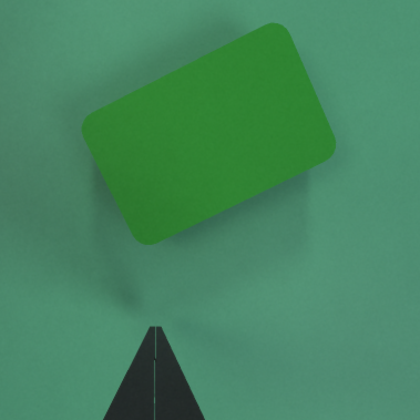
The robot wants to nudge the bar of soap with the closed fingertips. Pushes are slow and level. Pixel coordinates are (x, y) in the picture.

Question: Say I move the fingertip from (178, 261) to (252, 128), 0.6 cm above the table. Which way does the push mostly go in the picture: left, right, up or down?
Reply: up

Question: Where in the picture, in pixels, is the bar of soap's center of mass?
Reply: (204, 140)

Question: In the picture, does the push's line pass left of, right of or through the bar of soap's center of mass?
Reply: Right of it

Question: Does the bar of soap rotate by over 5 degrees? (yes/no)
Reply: yes
